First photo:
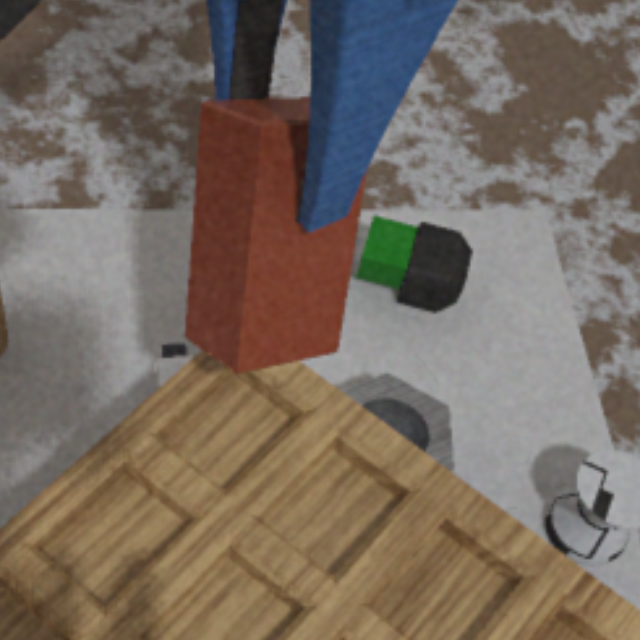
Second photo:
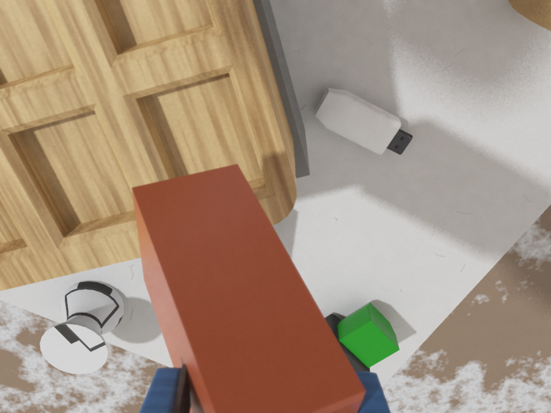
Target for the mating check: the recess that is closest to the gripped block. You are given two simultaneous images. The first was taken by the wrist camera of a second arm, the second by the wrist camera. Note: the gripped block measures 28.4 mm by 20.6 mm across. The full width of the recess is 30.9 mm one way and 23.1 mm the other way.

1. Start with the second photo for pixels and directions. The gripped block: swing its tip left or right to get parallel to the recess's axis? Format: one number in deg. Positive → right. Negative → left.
+28
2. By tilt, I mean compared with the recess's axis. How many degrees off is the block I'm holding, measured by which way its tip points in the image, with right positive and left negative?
-28°
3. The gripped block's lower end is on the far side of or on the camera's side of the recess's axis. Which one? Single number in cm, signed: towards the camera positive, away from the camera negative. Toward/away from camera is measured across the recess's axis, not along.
-0.53
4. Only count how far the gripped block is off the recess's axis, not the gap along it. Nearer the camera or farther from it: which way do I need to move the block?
Nearer the camera.
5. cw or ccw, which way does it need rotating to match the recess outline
ccw
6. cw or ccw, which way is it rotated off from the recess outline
cw
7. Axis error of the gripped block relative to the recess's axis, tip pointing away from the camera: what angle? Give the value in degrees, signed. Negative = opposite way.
-10
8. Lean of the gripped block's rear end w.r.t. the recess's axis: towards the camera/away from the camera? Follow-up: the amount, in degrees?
10 degrees away
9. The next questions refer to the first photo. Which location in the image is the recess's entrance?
(230, 418)
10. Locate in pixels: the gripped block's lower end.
(261, 347)
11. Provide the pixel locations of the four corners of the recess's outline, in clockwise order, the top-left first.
(154, 429), (235, 355), (305, 407), (225, 485)
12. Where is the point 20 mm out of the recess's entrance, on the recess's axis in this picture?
(237, 371)
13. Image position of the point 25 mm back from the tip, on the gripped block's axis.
(273, 239)
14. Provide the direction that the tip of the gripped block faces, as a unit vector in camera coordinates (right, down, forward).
[-0.09, 0.84, 0.53]
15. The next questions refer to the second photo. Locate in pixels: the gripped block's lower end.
(187, 223)
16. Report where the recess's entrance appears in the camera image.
(202, 148)
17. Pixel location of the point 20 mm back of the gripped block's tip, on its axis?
(219, 298)
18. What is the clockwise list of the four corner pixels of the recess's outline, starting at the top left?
(133, 101), (228, 75), (266, 191), (180, 212)
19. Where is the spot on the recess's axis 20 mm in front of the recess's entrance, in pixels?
(191, 185)
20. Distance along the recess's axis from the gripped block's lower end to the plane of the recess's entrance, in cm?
2.63 cm
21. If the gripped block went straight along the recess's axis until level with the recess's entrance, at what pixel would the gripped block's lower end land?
(201, 168)
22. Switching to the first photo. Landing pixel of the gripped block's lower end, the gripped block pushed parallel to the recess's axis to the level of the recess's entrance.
(250, 410)
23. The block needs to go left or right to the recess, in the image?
Left
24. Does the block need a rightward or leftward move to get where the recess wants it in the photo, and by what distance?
Leftward, 4.4 mm
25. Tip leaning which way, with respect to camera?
Toward the camera.
